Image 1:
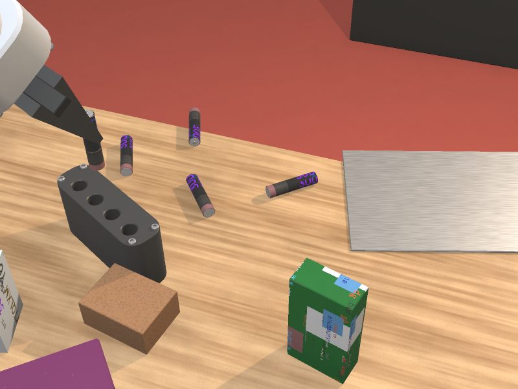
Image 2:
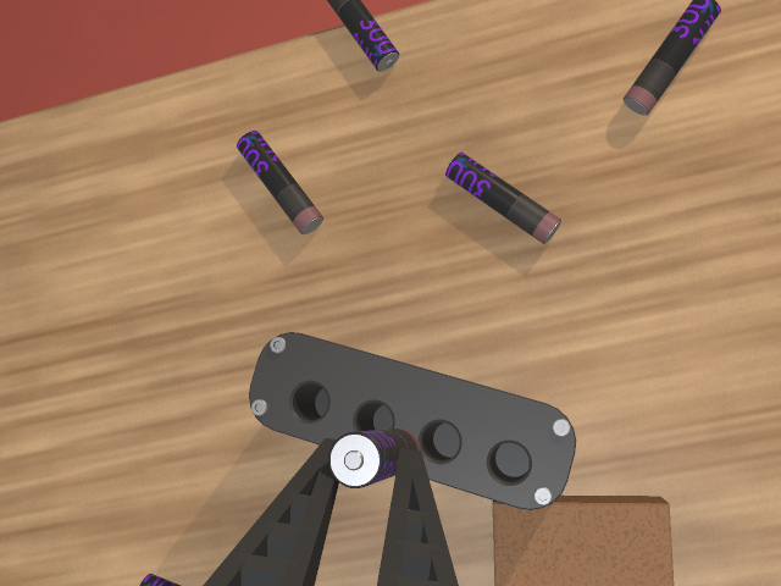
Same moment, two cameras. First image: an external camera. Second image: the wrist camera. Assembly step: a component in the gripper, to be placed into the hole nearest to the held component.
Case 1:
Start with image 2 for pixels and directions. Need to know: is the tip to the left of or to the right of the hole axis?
Left
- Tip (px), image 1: (97, 165)
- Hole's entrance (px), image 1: (111, 213)
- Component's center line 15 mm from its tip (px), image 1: (93, 149)
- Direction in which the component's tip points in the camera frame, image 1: [0.01, 0.72, 0.70]
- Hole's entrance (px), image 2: (440, 441)
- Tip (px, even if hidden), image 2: (399, 450)
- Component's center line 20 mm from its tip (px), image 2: (381, 454)
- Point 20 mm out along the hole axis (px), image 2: (429, 444)
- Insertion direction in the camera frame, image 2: [0.20, 0.13, 0.97]
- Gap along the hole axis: 45 mm
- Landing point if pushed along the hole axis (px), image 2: (428, 443)
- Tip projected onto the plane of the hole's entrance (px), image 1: (107, 212)
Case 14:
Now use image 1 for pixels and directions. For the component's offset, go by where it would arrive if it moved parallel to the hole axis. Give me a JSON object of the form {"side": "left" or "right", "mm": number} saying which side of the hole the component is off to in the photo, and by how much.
{"side": "left", "mm": 3}
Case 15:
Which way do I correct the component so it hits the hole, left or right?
right
